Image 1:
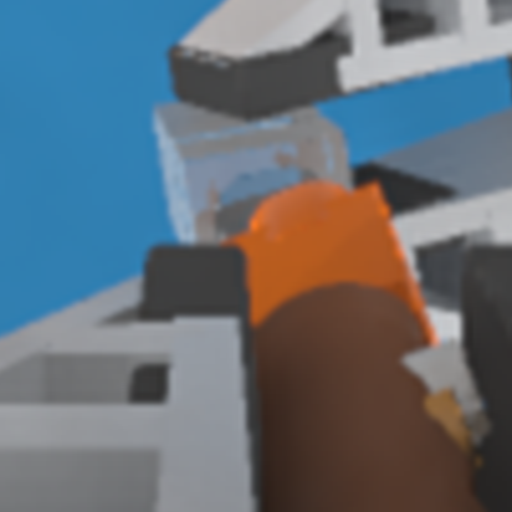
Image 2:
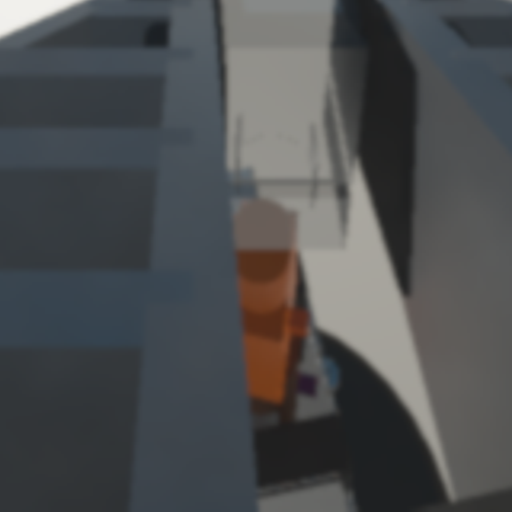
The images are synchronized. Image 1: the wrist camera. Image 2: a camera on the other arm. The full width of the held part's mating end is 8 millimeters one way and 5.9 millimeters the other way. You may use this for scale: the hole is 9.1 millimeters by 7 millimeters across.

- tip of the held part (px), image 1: (305, 223)
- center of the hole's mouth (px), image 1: (274, 215)
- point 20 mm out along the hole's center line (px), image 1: (337, 306)
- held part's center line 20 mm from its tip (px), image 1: (331, 350)
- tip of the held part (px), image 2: (261, 239)
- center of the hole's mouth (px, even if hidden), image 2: (274, 180)
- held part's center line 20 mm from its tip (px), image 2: (261, 333)
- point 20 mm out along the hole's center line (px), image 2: (266, 316)
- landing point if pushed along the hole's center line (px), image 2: (263, 192)
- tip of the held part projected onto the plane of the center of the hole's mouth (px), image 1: (287, 199)
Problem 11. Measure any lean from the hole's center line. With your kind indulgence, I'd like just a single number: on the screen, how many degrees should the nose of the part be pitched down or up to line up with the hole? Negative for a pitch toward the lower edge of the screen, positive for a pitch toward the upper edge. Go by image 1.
-4°
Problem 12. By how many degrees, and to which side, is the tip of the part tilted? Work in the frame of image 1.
8° to the right
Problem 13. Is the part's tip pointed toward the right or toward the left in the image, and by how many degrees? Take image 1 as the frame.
Toward the right, 8°
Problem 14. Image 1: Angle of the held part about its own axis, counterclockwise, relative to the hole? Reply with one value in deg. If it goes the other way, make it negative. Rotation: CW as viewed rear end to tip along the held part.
13
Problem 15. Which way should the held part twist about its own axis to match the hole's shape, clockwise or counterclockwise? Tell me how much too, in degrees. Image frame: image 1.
13° clockwise
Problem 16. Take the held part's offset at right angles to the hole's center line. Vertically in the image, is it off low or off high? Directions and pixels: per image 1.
High
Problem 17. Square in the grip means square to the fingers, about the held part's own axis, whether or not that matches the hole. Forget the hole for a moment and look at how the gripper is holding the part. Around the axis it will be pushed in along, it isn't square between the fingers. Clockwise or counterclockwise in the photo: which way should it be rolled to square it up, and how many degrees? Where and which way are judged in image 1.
clockwise, 22 degrees
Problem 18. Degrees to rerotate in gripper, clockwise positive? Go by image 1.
+22°
